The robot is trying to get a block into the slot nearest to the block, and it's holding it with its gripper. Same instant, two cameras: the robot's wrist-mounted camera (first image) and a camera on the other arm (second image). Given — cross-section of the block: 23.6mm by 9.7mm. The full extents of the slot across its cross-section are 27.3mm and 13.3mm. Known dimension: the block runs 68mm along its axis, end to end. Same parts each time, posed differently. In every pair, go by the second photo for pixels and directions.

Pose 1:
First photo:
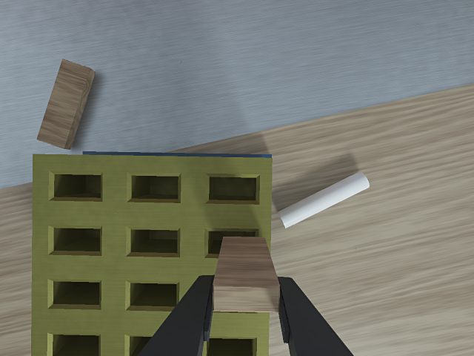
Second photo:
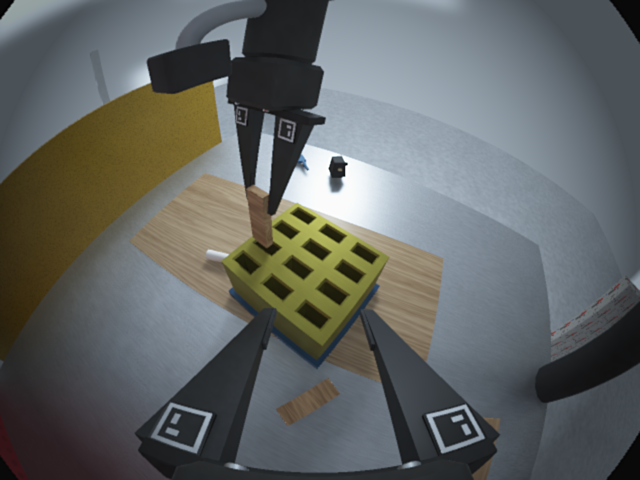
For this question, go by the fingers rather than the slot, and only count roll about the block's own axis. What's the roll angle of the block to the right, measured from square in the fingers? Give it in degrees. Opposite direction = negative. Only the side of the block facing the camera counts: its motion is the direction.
0.0
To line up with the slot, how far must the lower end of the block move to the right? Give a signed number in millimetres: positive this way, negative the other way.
4.0

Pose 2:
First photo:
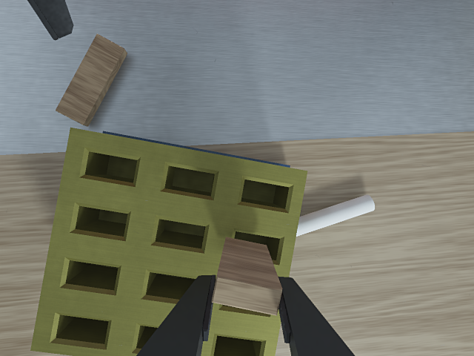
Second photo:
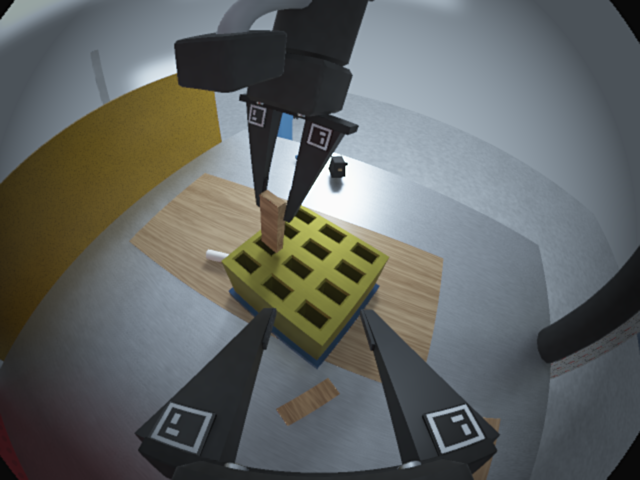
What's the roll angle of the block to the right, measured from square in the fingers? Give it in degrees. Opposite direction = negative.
-10.4
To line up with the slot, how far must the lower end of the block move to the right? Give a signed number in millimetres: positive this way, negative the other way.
-5.7

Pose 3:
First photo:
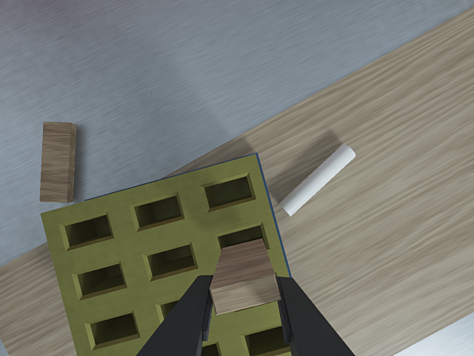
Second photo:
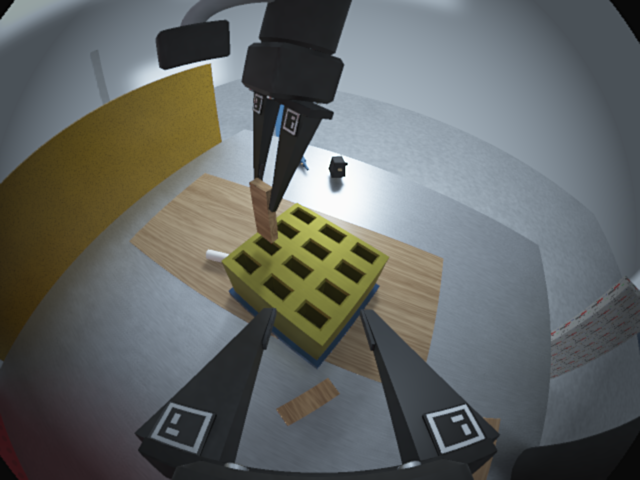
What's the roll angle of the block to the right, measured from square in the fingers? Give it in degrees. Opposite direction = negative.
14.9
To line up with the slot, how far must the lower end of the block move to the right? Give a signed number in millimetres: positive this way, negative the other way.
-2.1

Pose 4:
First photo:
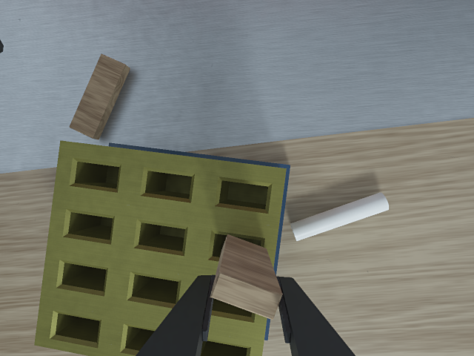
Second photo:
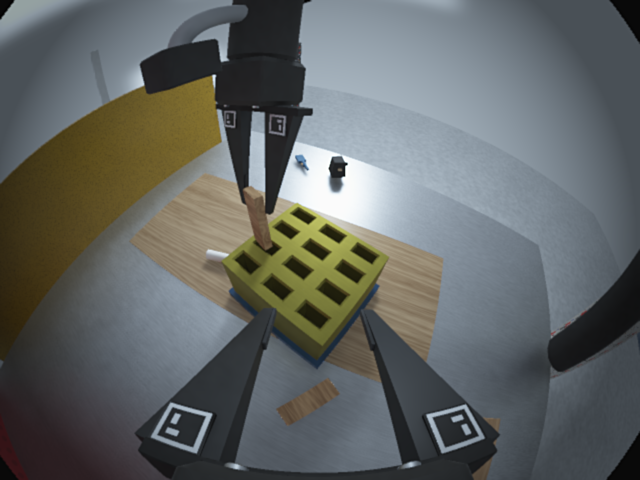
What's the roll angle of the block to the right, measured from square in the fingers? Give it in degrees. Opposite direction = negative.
-19.1
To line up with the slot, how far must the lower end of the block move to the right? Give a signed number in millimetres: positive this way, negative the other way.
3.5

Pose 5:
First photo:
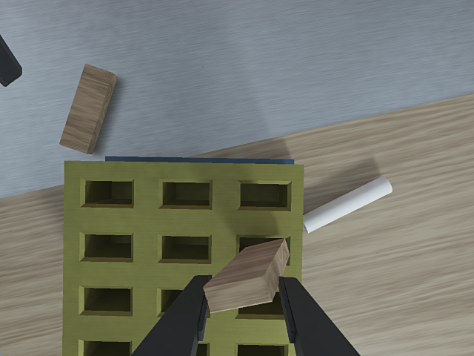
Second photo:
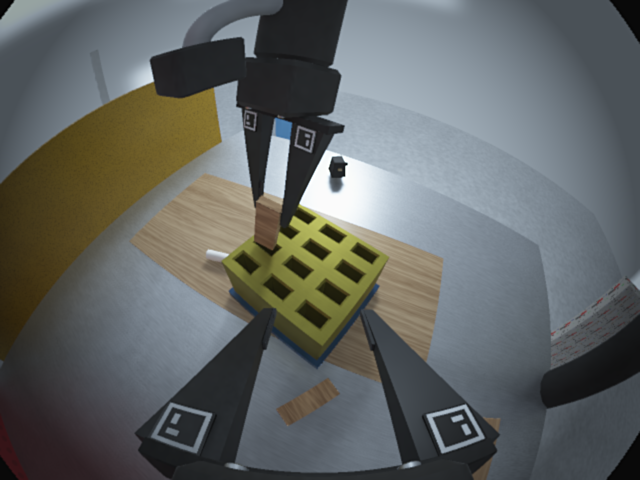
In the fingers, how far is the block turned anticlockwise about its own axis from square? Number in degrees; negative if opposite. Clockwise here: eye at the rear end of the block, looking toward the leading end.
17.1
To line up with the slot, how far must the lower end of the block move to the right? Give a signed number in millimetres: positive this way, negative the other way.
1.5

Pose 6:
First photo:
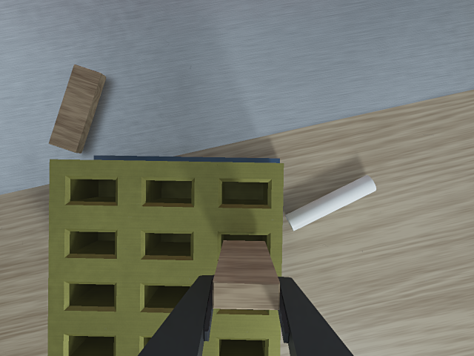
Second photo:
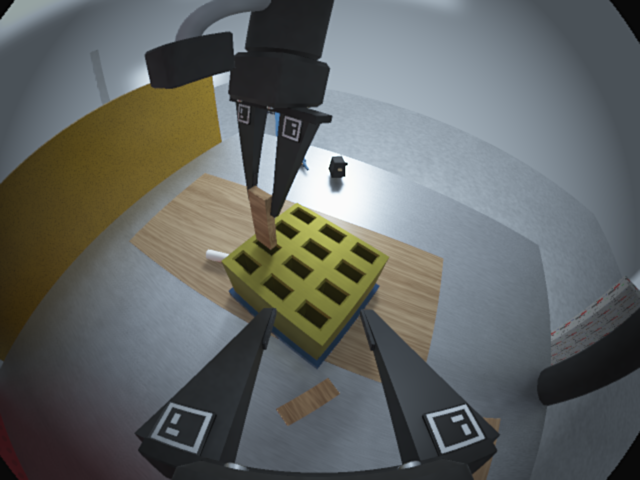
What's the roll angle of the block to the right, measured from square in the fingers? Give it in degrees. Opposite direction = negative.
0.0
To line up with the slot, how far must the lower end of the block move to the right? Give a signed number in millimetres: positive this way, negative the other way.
0.0
